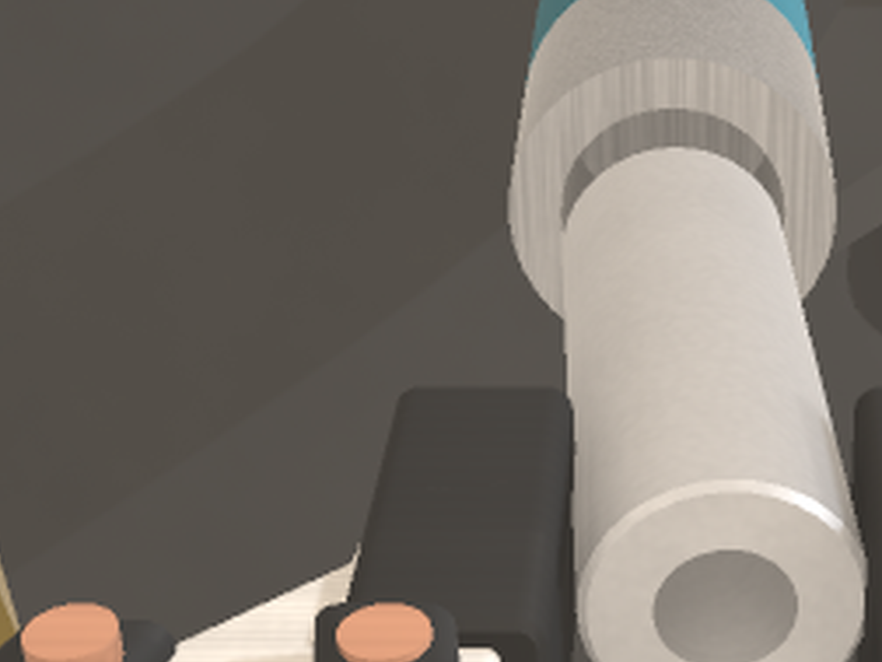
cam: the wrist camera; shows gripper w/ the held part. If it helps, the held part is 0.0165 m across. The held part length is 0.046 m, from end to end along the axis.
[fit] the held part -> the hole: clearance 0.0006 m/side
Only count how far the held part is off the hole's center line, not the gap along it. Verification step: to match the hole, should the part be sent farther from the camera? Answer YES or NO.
YES
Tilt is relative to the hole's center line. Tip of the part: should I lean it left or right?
Right.
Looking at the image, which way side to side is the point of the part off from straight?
Left
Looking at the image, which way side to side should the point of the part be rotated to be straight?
Right
